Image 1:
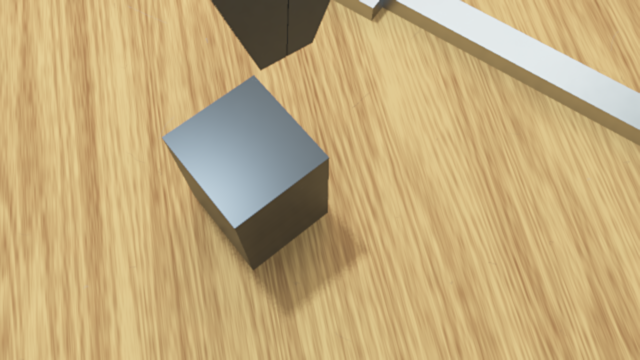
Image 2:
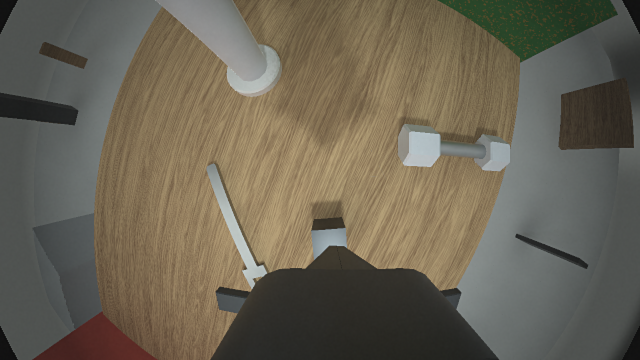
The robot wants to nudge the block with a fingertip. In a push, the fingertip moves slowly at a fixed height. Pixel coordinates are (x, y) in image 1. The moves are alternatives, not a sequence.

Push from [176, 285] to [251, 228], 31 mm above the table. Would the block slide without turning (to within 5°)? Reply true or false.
false

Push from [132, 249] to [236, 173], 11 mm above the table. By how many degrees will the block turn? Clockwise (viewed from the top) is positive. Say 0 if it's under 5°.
28

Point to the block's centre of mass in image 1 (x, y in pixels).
[253, 178]

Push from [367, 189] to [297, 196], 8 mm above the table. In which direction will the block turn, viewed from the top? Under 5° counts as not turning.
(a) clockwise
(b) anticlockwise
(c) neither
a

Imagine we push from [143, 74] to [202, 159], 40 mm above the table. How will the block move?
It slides, and turns counterclockwise by about 5° (seen from above).

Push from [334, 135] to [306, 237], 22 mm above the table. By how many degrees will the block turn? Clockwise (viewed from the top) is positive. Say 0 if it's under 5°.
45

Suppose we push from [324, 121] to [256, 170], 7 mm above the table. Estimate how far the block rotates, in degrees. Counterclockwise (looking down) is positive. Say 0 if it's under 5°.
14

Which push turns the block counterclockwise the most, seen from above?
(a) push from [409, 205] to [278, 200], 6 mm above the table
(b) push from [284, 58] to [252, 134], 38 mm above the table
(b)
